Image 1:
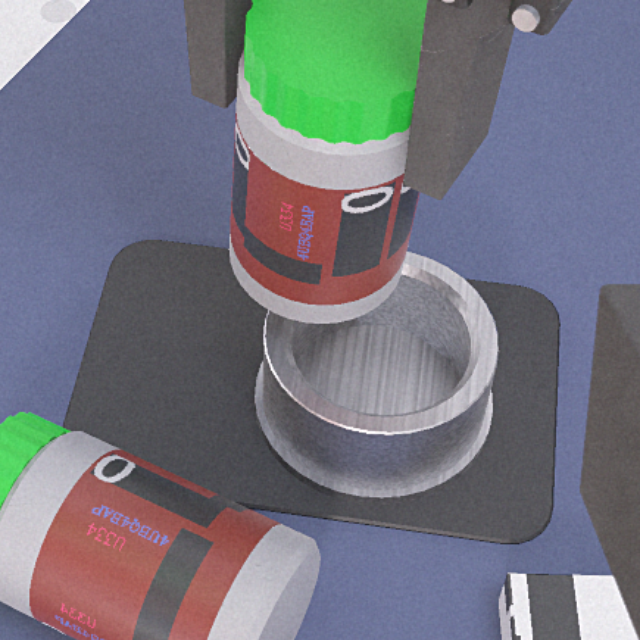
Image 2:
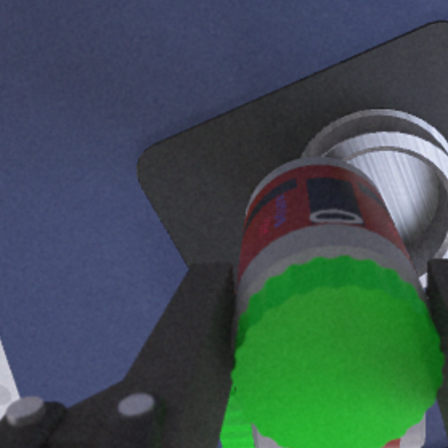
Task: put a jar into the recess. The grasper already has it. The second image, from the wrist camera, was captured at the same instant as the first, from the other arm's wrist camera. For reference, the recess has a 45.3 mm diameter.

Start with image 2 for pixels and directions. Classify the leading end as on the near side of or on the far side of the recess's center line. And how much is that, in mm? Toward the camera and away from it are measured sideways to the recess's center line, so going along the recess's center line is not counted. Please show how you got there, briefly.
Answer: Image 2: leading end at (316, 223), recess at (383, 220)
Image 1: leading end at (316, 256), recess at (381, 335)
Let g be the gap along the axis, d the offset away from image 2's camera, and s the offset to the right in image 2
s ≈ -21.1 mm
In image 2 it looks -4.3 mm out along the axis: 0.36 g + 0.92 d + 0.14 s = -4.3
In image 1 it looks 17.5 mm out along the axis: 0.62 g - 0.76 d - 0.22 s = 17.5
Solving: g = 12.8 mm, d = -6.5 mm
So: 6.5 mm to the near side
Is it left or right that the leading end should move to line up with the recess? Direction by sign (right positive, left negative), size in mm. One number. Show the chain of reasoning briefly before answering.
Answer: Leading end at (316, 223), recess at (383, 220)
Gap along the axis ≈ 13.0 mm
Pushed straight in, it lands at (316, 209)
Its miss has a component of 64.6 px left
Scale that way ≈ 3.06 px/mm
Offset = 64.6 / 3.06 = 21.1 mm
So: 21.1
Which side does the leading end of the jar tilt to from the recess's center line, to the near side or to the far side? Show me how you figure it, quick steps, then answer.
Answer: Leading end at (316, 223)
50 mm back along its center line: (329, 307)
If it were straight, that would be at (313, 300)
The difference has a component of 9.0 px to the far side
At about 3.83 px/mm, that's 9.0 / 3.83 = 2.3 mm
Its rear end leans asin(2.3 / 50) = 3° that way, so its leading end points to the near side
So: near side
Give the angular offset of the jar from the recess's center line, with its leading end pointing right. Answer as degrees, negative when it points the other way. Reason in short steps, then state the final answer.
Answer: Leading end at (316, 223)
50 mm back along its center line: (329, 307)
If it were straight, that would be at (313, 300)
The difference has a component of 14.3 px right
At about 4.32 px/mm, that's 14.3 / 4.32 = 3.3 mm
Its rear end leans asin(3.3 / 50) = 4° that way, so its leading end points left
So: -4
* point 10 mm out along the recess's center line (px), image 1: (384, 310)
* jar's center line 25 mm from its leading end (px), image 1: (324, 191)
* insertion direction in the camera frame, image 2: [-0.02, -0.45, 0.89]
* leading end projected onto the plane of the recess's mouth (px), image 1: (313, 289)
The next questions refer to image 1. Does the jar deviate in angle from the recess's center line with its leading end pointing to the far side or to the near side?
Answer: far side
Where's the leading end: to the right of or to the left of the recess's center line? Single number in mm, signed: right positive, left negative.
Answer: -18.0
